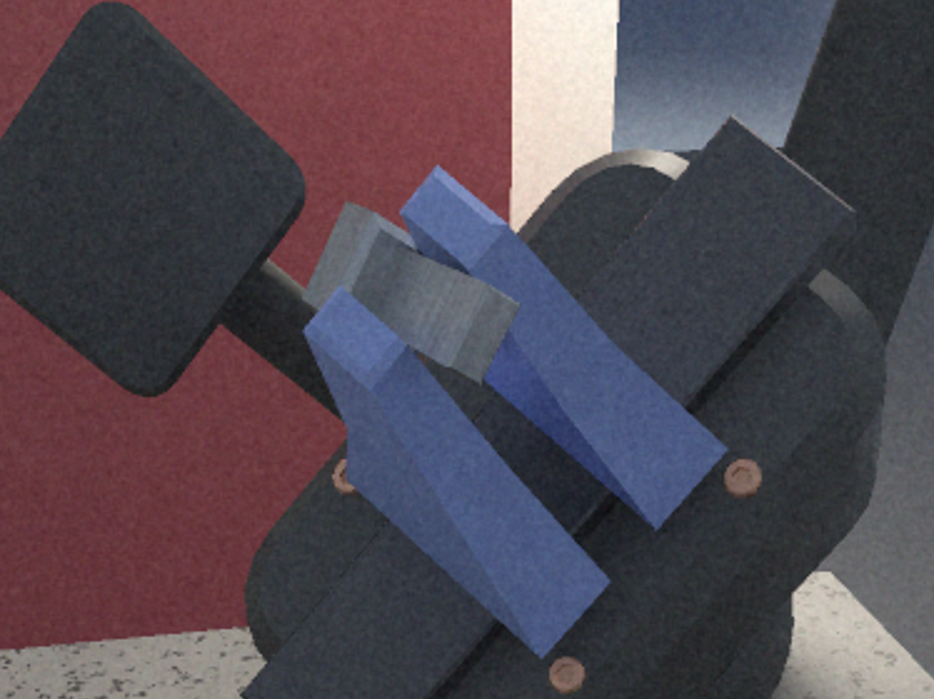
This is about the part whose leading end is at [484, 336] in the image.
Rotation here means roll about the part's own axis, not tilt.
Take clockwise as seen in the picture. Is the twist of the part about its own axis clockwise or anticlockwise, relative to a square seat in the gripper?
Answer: anticlockwise

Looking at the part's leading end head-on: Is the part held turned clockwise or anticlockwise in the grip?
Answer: anticlockwise
